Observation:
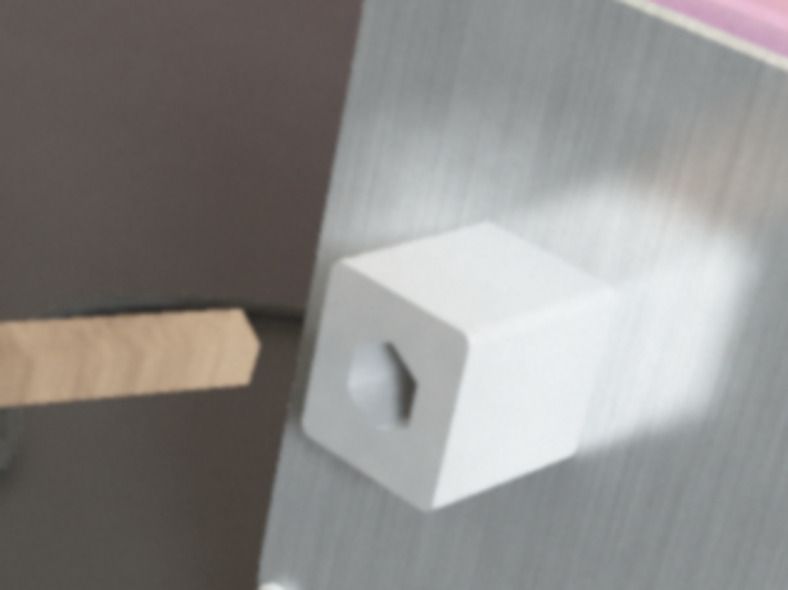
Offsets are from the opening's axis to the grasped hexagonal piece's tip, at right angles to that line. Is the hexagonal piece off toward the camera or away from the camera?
away from the camera
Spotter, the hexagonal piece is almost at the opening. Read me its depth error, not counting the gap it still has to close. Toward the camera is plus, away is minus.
-13.9 mm
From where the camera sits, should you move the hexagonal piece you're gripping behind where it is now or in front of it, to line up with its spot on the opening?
In front
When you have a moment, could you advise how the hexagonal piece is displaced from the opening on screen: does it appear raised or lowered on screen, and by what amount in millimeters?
Raised, 9.6 mm
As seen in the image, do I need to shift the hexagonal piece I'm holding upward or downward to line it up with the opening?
downward
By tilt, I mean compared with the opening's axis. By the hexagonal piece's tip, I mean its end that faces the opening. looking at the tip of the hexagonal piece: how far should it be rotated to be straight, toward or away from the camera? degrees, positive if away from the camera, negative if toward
-4.7°
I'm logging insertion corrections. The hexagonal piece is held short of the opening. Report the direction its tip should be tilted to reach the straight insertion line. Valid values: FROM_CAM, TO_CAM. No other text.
TO_CAM
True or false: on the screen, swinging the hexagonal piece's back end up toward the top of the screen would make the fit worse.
True
